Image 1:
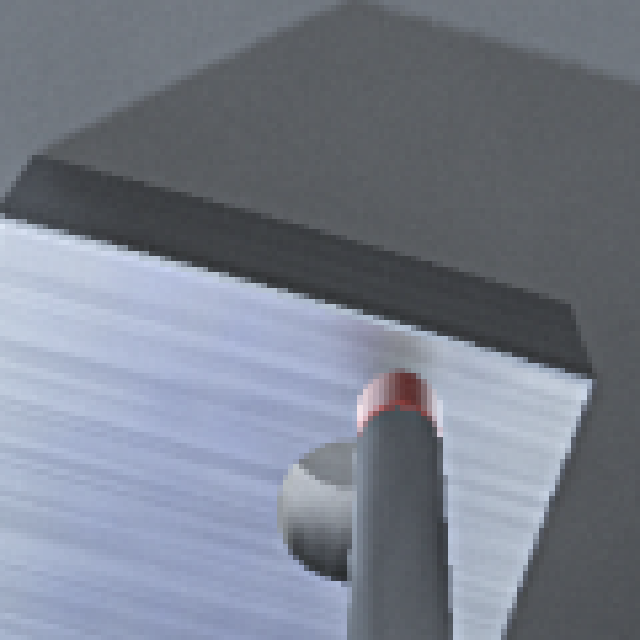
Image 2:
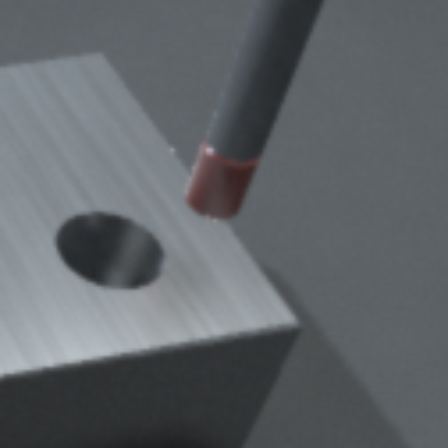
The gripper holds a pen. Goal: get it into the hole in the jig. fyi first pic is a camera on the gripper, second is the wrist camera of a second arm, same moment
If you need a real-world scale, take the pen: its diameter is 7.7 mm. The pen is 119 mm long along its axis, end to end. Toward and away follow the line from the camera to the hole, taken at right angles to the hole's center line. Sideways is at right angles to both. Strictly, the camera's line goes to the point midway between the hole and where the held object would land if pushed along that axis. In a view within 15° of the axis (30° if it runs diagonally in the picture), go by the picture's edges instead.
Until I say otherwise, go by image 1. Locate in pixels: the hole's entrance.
(354, 512)
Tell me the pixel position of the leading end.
(399, 406)
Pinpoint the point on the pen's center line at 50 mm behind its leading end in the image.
(399, 612)
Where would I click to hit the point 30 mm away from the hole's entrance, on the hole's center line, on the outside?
(355, 634)
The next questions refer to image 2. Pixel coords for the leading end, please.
(210, 206)
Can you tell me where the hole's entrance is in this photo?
(110, 250)
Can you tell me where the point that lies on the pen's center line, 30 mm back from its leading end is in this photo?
(274, 40)
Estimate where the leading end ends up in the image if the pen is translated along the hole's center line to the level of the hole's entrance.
(198, 237)
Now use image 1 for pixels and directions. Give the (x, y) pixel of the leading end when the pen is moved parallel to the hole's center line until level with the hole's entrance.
(397, 386)
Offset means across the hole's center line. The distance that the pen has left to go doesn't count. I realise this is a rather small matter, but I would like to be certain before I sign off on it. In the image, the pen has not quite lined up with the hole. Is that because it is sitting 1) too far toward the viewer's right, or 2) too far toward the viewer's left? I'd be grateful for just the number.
1
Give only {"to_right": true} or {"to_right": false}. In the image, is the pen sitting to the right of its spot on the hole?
{"to_right": true}
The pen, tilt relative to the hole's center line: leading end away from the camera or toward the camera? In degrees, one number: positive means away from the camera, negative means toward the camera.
0
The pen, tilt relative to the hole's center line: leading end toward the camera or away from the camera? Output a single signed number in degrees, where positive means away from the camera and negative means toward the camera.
0
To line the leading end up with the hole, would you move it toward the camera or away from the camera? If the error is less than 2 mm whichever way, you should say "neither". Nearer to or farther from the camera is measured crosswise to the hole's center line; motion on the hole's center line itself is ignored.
away
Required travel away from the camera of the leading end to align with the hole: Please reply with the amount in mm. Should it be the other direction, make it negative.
12.9
